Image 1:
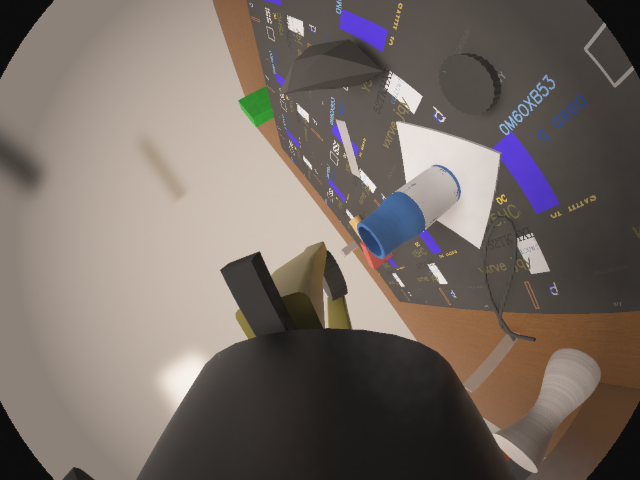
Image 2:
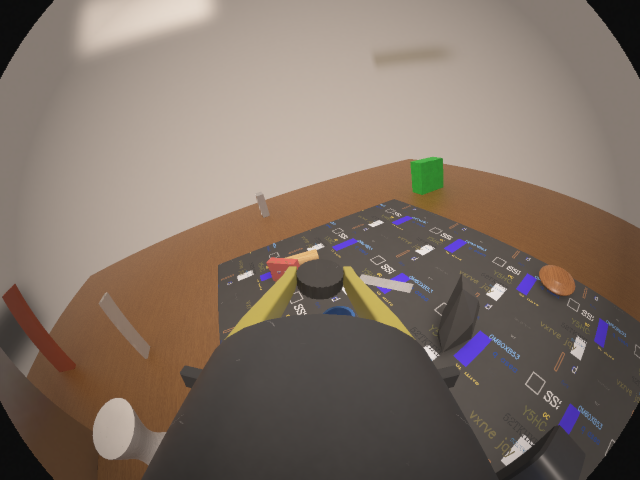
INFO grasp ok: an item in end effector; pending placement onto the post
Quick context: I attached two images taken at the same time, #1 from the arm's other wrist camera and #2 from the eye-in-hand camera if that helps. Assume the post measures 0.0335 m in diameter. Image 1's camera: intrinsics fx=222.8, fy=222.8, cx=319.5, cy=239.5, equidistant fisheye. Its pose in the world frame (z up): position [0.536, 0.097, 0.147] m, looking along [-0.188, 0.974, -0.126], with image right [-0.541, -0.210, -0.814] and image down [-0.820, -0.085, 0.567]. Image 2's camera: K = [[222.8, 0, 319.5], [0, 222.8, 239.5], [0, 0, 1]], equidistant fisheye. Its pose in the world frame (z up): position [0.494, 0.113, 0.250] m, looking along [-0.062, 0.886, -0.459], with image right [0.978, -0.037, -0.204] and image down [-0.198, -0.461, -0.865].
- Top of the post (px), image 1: [369, 241]
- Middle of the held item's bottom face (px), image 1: [336, 272]
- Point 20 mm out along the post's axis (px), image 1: [349, 256]
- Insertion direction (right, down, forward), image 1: [0.81, -0.57, 0.13]
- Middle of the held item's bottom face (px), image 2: [320, 283]
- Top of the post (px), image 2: [337, 318]
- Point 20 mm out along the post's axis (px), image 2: [333, 303]
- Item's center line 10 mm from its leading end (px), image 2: [320, 274]
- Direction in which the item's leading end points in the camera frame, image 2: [0.00, 0.88, 0.48]
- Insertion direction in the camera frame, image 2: [0.20, 0.86, 0.46]
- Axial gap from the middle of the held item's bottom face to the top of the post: 33.2 mm
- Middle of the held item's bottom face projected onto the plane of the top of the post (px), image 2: [327, 309]
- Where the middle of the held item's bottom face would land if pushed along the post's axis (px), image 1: [368, 248]

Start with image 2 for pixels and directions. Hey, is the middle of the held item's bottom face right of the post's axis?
No

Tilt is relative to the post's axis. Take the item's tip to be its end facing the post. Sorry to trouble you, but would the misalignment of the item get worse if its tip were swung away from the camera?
Yes

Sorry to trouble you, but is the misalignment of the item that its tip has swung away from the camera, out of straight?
Yes

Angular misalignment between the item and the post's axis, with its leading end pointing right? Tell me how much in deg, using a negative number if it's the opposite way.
-12

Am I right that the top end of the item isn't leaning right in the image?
No

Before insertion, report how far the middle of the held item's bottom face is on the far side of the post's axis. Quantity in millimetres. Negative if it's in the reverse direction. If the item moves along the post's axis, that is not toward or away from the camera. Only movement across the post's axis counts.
14.4

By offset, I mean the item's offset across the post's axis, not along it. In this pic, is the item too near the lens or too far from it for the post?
Too far

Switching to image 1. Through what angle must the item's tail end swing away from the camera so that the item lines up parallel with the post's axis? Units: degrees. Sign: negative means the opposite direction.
5

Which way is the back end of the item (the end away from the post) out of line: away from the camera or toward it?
Toward it
